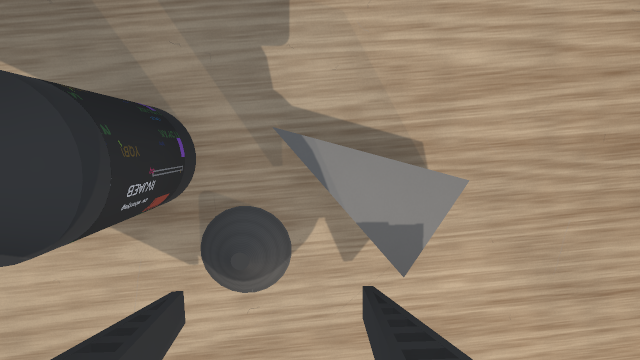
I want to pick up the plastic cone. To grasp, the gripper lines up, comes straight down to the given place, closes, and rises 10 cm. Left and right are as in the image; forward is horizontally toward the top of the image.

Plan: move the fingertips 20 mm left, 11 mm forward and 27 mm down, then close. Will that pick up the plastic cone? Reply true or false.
false

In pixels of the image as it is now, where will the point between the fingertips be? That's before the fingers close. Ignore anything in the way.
(242, 259)

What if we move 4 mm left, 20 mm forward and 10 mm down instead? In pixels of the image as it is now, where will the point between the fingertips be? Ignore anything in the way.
(268, 254)

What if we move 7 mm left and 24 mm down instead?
(267, 280)
